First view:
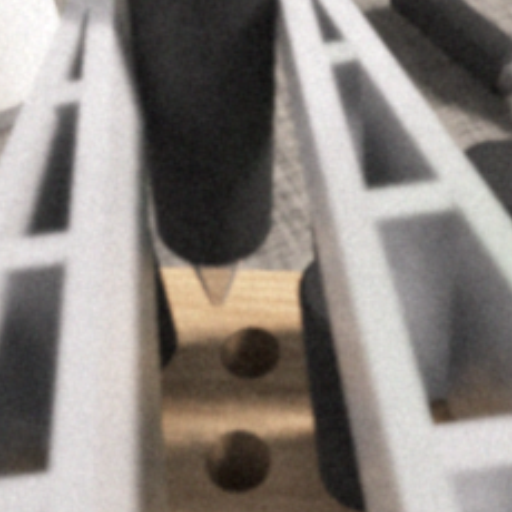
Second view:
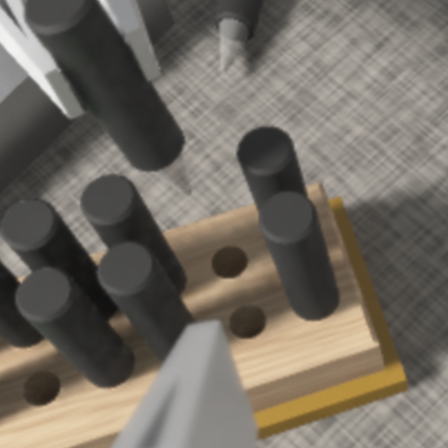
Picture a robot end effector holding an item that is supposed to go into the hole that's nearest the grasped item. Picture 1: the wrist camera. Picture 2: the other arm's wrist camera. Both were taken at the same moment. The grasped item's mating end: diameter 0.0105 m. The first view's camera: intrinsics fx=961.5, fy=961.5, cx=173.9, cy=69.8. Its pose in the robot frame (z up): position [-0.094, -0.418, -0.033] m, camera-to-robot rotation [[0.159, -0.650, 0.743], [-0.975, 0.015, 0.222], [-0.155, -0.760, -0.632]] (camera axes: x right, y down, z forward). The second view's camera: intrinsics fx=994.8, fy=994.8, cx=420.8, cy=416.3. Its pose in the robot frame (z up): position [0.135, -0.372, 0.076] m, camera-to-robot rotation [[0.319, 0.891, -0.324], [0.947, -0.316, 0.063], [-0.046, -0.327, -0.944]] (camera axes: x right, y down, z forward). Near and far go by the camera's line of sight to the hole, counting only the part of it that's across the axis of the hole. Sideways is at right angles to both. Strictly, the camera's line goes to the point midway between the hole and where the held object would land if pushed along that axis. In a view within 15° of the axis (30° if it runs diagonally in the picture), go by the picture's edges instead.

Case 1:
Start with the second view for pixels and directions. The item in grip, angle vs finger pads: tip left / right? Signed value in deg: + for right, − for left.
+5
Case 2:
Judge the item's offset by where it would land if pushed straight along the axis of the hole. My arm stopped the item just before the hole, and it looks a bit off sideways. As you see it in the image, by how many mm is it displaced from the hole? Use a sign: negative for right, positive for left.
+1.9 mm
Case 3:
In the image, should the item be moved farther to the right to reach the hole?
Yes
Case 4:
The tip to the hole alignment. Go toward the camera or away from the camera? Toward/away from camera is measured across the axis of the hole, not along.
away
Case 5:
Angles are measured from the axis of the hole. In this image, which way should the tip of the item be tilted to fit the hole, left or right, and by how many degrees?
Left, 6 degrees
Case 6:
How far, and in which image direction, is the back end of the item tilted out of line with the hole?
6° to the left
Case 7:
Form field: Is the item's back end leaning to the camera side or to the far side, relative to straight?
The back end leans 6° to the far side.
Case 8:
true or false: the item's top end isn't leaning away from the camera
false
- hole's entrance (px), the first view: [238, 460]
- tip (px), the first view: [217, 300]
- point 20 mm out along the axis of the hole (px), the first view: [222, 393]
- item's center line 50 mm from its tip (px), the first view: [203, 34]
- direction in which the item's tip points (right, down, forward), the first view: [0.06, 0.70, 0.71]
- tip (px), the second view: [187, 192]
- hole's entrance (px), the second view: [229, 262]
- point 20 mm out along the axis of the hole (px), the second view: [213, 227]
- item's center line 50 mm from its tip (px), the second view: [93, 56]
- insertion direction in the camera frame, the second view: [0.05, 0.33, 0.94]
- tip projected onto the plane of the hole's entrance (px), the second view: [225, 268]
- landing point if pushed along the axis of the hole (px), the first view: [249, 453]
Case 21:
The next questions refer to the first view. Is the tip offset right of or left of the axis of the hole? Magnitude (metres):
right, 0.0021 m
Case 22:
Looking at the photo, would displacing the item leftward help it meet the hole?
Yes
